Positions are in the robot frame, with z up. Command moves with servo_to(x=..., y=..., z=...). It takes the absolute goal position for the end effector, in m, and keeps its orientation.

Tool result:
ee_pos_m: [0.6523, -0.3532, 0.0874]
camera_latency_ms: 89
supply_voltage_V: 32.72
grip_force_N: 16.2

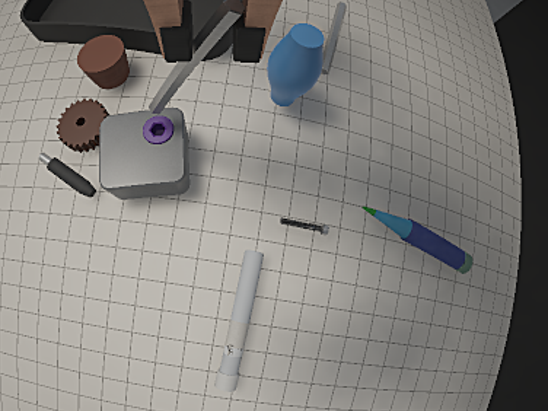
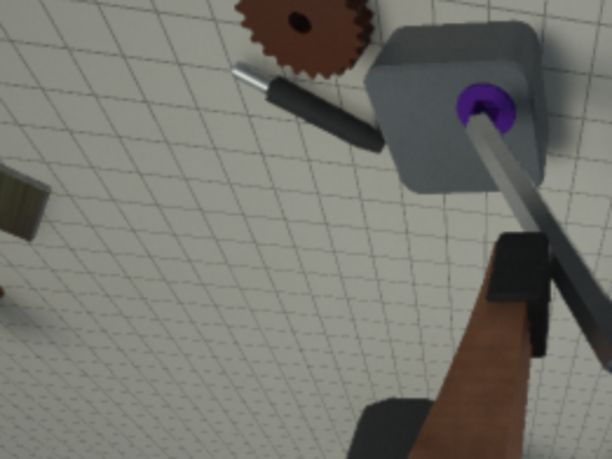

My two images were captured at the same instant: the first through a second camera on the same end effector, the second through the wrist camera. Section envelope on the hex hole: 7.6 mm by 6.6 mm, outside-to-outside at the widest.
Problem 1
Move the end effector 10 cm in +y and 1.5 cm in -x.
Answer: servo_to(x=0.6373, y=-0.2532, z=0.0874)
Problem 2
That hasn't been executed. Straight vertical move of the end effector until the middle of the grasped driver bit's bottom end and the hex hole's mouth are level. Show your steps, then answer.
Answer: Now at [0.6523, -0.3532, 0.0874]
Move by [0.0000, 0.0000, -0.0139]
x: 0.6523 + 0.0000 = 0.6523
y: -0.3532 + 0.0000 = -0.3532
z: 0.0874 - 0.0139 = 0.0735
Answer: servo_to(x=0.6523, y=-0.3532, z=0.0735)
